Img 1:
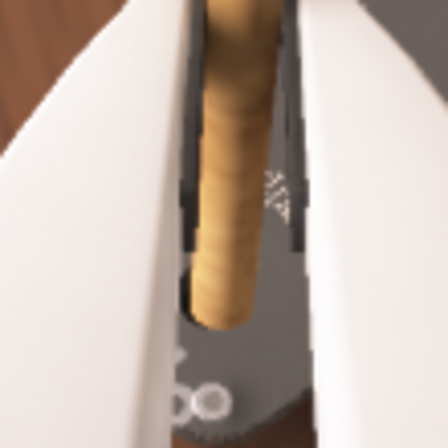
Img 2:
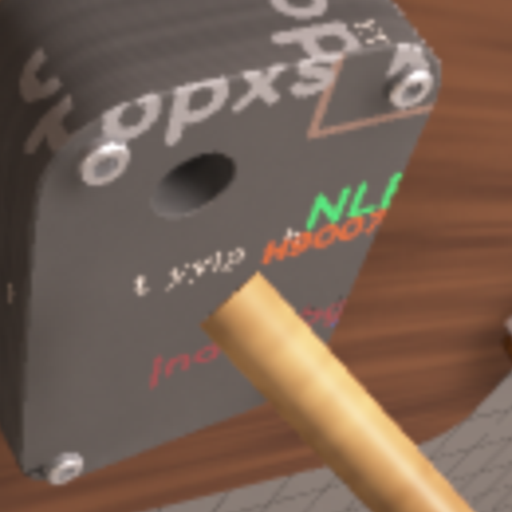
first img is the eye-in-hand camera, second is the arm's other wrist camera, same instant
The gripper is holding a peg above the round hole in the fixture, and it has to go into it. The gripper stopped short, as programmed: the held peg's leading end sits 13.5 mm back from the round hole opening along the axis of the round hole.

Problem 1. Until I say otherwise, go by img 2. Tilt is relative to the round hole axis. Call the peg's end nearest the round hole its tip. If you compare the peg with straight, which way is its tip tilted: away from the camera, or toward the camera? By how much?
Toward the camera, 30 degrees
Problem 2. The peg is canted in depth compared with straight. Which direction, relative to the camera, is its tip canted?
Toward the camera
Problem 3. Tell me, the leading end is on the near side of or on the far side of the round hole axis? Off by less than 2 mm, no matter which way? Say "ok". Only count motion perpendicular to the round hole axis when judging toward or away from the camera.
near side
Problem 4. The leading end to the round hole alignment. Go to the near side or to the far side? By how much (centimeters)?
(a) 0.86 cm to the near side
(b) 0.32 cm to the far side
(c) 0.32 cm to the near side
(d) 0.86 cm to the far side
b
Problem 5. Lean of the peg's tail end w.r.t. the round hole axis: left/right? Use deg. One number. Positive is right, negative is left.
+11
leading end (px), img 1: (222, 306)
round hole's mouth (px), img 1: (212, 294)
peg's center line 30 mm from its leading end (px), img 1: (239, 83)
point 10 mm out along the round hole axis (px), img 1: (213, 276)
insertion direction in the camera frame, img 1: [-0.03, 0.44, 0.90]
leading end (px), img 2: (228, 298)
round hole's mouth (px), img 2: (194, 186)
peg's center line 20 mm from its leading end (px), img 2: (386, 472)
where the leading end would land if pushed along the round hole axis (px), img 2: (160, 183)
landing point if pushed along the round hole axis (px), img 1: (219, 327)
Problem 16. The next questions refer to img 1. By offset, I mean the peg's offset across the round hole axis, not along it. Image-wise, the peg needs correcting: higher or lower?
Higher
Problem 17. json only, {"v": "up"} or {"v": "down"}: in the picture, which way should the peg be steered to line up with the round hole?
{"v": "up"}
